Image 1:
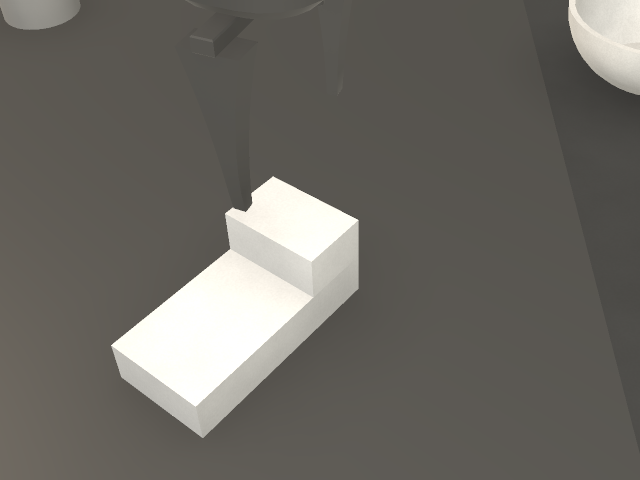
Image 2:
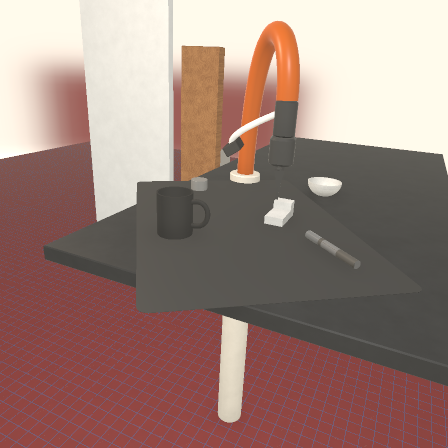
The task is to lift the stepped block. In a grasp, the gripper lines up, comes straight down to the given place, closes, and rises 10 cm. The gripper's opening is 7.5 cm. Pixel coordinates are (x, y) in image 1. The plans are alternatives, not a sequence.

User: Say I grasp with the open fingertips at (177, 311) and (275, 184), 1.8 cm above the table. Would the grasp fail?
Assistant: Yes.

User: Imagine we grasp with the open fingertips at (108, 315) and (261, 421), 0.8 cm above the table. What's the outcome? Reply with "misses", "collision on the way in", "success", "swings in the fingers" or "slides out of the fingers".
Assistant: success
